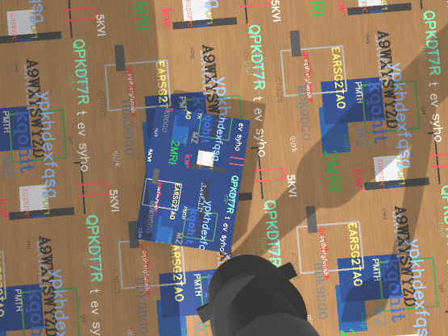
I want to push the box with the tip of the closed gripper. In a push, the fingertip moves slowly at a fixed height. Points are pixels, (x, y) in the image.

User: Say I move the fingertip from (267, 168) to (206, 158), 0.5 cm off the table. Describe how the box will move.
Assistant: It slides, and turns counterclockwise by about 25° (seen from above).
